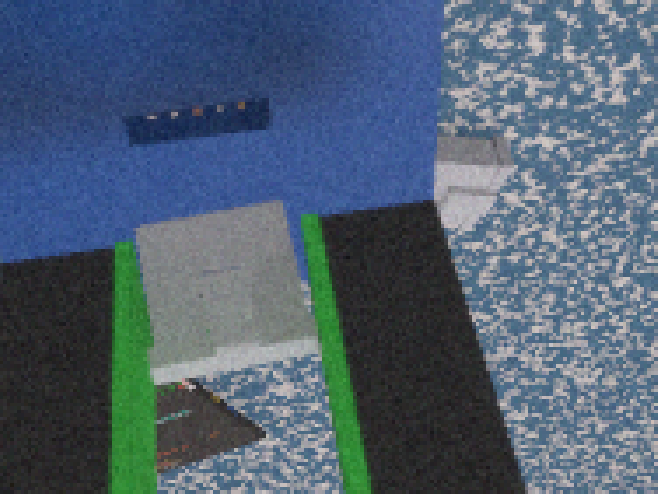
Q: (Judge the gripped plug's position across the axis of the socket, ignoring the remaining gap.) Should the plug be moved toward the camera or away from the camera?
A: toward the camera
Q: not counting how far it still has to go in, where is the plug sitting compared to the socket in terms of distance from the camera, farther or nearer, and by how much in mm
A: farther, 2 mm
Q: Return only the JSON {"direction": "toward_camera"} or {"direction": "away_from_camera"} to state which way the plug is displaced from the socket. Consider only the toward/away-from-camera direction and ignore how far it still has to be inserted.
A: {"direction": "away_from_camera"}
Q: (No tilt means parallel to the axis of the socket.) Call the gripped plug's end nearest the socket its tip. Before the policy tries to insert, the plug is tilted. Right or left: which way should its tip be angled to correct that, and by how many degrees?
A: Right, 5 degrees
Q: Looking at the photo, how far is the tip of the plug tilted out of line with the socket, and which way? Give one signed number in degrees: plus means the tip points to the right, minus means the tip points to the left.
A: -5°
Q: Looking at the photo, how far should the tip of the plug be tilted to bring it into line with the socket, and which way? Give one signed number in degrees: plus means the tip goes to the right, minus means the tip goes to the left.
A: 5°
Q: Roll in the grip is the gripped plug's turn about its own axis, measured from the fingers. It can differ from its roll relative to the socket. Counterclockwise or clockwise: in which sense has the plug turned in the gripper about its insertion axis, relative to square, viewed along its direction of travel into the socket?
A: Clockwise
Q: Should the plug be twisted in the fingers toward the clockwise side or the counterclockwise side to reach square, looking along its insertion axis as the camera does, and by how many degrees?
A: the counterclockwise side, 5 degrees
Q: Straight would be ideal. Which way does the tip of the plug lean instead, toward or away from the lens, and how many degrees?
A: Toward the lens, 10°
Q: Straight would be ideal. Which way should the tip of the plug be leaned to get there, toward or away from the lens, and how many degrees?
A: Away from the lens, 10°
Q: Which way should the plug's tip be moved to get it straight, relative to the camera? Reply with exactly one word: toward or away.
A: away
